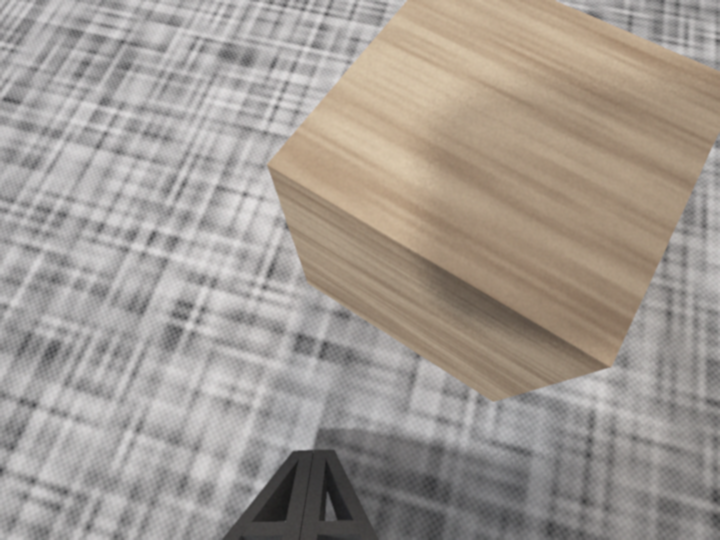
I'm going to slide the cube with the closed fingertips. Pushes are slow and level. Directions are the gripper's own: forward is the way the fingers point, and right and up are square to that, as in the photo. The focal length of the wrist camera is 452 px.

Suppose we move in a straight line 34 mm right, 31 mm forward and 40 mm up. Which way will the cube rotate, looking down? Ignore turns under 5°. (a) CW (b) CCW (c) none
c

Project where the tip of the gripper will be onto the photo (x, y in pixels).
(454, 242)

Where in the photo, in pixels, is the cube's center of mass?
(473, 206)

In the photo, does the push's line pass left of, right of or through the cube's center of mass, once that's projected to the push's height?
Through it
